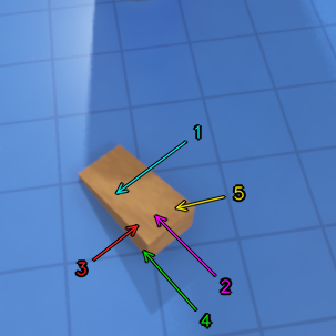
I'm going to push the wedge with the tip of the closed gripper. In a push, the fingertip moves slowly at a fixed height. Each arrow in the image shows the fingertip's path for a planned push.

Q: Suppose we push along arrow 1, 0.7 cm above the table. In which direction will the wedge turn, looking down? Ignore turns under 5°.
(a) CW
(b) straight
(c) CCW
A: c
